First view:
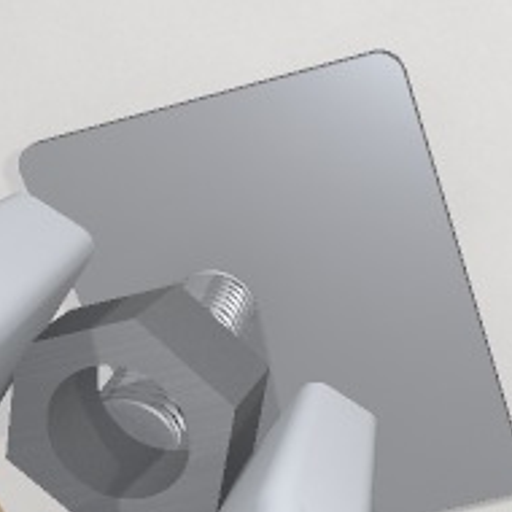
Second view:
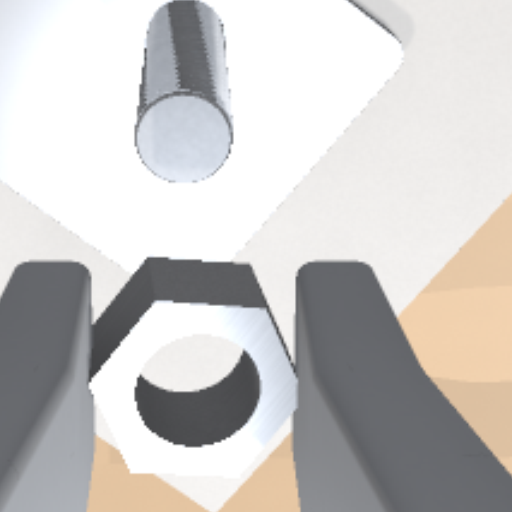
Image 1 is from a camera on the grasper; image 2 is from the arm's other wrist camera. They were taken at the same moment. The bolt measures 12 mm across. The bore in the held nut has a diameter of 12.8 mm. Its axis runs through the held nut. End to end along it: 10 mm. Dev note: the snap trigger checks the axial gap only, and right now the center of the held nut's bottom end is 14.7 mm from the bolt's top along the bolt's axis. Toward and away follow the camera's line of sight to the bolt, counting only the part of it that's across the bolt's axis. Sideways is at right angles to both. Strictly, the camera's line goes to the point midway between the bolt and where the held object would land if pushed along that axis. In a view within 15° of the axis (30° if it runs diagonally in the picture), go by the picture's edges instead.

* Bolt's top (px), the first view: [127, 445]
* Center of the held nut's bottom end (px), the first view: [163, 389]
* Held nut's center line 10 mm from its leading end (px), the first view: [119, 433]
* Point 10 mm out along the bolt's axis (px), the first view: [97, 491]
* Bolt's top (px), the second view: [183, 139]
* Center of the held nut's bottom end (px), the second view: [187, 339]
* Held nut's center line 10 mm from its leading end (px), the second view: [197, 390]
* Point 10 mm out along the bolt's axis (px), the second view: [182, 173]
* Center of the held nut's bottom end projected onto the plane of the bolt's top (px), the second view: [187, 275]
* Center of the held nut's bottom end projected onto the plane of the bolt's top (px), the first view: [202, 329]
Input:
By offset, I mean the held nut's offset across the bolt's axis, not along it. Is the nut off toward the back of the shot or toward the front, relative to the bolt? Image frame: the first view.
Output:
Toward the front
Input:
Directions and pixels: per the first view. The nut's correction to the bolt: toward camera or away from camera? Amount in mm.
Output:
Away from camera, 17.4 mm.
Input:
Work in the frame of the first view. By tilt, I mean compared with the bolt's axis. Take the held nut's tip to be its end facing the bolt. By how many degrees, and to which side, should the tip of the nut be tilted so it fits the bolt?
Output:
6° to the left
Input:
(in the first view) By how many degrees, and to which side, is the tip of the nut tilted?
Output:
6° to the right
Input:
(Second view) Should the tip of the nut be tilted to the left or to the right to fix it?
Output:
The tip should be tilted to the right.
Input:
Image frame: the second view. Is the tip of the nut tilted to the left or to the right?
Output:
The tip is tilted to the left.
